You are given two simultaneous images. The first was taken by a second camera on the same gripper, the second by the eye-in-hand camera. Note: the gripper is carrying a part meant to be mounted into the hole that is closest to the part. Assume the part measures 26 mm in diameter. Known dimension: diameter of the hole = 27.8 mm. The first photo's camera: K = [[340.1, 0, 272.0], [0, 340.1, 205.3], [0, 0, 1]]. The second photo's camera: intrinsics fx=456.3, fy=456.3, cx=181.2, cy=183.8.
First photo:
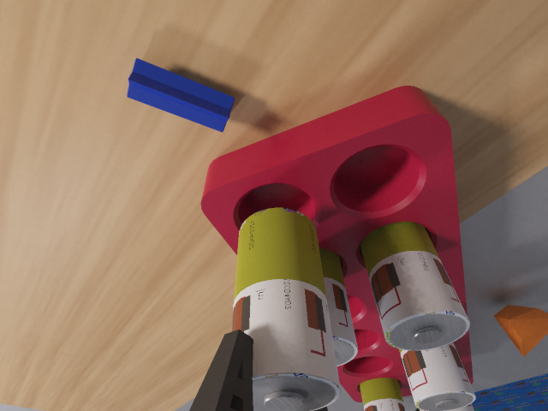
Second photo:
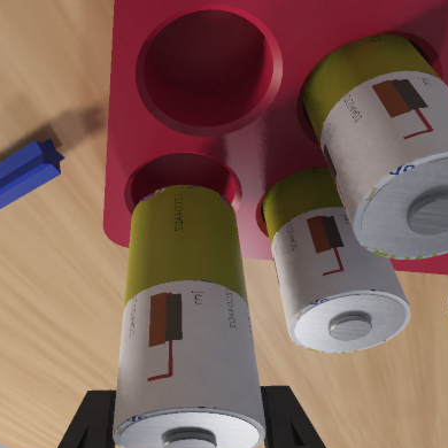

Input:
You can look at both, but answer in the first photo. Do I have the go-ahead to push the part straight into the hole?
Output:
Yes. It's lined up and straight, so push it straight in.
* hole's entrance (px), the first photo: (277, 217)
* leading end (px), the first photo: (277, 235)
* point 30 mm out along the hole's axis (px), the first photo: (279, 289)
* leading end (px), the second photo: (183, 221)
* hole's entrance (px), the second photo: (183, 197)
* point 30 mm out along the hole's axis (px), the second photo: (185, 294)
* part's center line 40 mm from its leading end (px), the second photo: (188, 381)
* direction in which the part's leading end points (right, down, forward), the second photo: [-0.02, -0.68, 0.74]
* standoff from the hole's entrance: 9 mm
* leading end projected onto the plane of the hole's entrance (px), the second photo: (183, 197)
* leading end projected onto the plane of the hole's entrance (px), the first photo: (277, 217)
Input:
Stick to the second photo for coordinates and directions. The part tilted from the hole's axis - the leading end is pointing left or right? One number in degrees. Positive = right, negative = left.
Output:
0
